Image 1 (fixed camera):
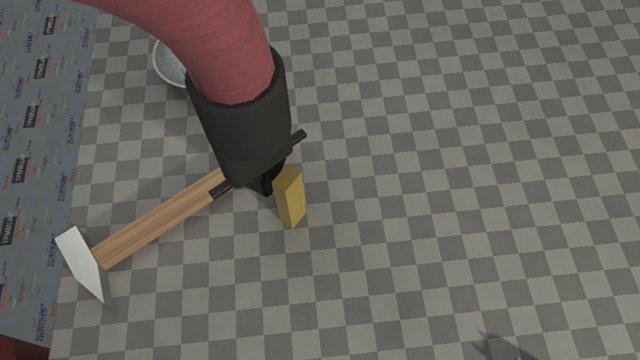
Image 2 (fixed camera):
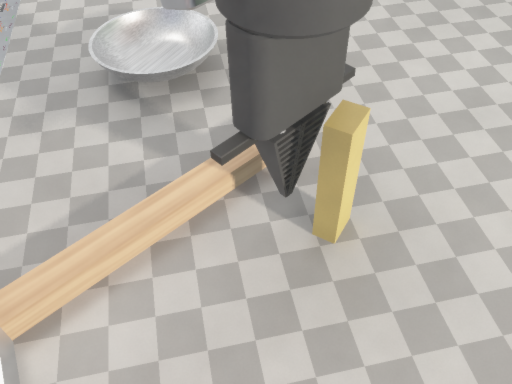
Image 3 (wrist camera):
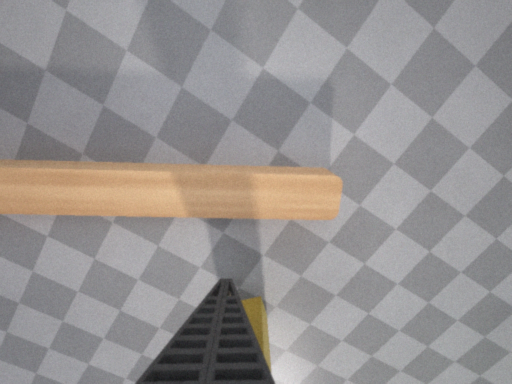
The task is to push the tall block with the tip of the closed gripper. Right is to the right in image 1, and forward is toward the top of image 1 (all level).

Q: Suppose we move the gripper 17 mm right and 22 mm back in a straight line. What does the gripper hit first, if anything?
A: The tall block
